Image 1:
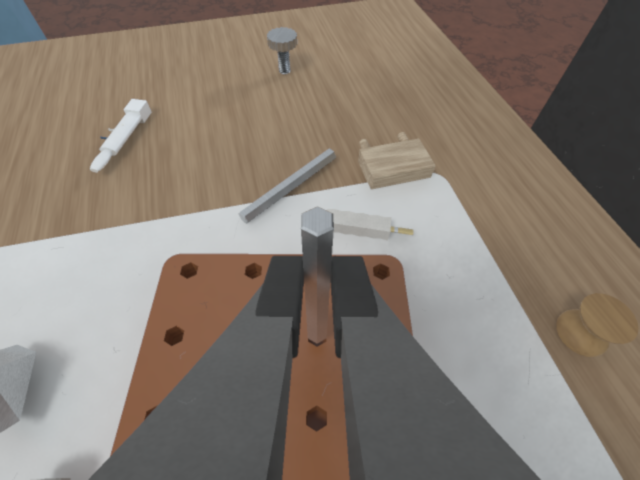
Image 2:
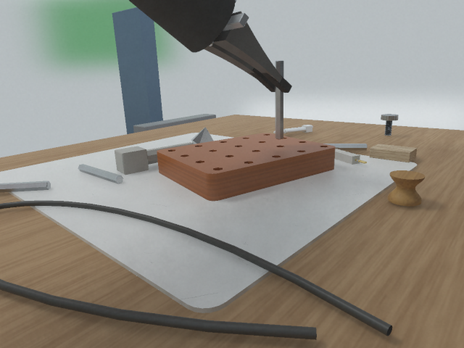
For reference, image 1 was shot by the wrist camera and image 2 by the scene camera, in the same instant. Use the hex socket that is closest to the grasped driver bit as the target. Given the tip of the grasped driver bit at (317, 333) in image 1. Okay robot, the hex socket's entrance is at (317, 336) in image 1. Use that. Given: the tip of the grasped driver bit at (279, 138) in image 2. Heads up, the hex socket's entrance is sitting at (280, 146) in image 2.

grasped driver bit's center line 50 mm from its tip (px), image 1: (317, 276)
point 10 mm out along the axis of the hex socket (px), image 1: (317, 328)
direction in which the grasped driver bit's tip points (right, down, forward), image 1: [-0.01, 0.55, 0.83]
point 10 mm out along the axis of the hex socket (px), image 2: (280, 137)
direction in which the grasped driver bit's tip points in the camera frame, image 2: [0.04, 0.96, 0.29]
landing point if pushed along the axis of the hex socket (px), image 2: (279, 146)
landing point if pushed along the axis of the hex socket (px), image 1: (317, 339)

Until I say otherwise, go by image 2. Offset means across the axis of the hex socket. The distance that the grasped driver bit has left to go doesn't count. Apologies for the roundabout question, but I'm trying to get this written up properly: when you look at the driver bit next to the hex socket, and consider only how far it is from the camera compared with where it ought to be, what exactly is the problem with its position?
It's too close to the camera
